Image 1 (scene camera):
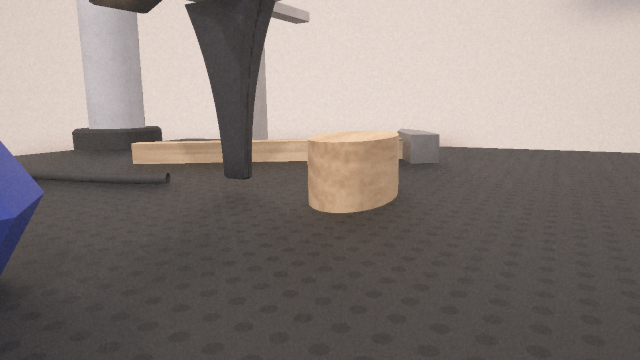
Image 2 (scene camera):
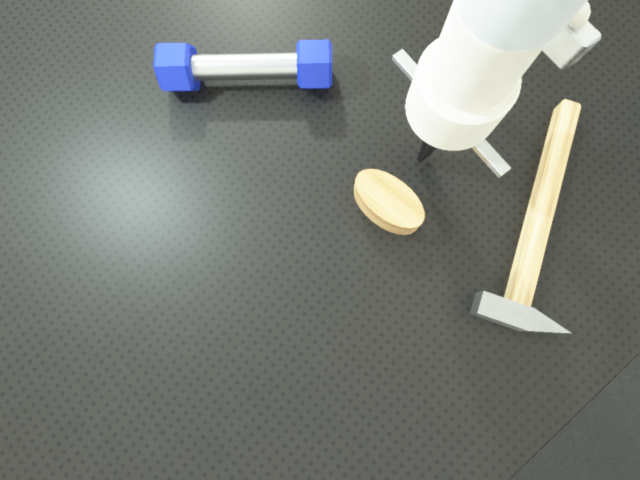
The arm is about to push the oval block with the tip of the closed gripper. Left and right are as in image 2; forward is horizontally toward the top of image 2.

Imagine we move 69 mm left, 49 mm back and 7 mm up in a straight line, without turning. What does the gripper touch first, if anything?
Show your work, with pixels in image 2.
Path of the gripper's tip: (423, 157) to (352, 204)
Height above the table: 6 mm to 13 mm
After 36 mm, a finger hits the oval block at (393, 176).
Answer: The oval block
